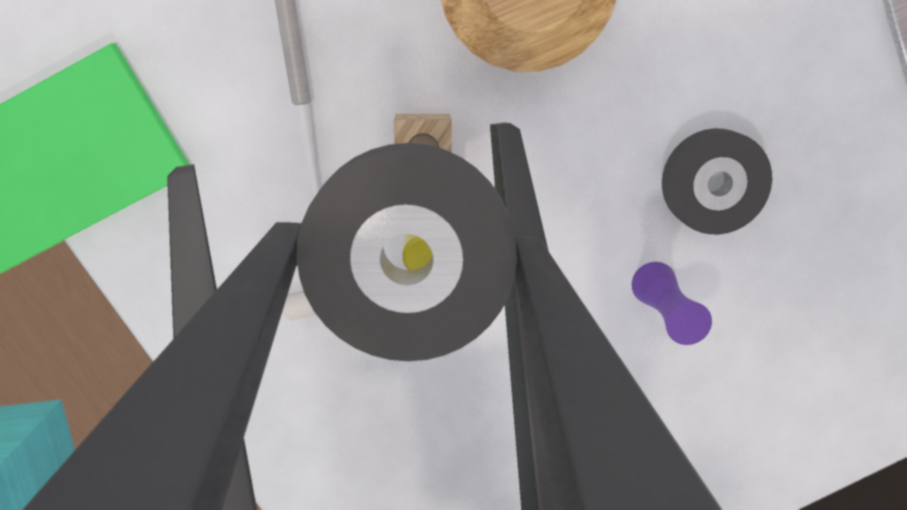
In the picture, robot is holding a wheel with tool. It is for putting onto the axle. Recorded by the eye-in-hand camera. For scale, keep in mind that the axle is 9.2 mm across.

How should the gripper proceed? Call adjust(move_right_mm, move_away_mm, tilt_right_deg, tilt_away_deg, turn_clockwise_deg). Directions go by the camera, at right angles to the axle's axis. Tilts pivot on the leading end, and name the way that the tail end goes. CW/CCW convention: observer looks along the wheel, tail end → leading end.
adjust(3.1, 2.7, 2, 0, 0)
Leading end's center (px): (409, 245)
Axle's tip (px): (423, 257)
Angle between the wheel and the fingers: 10°
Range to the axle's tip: 17.0 cm
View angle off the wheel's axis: 16°
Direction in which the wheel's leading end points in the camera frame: [0.00, -0.28, 0.96]

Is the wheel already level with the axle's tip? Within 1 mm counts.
Yes
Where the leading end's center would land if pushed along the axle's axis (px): (409, 244)
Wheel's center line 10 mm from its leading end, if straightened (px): (408, 259)
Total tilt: 2°
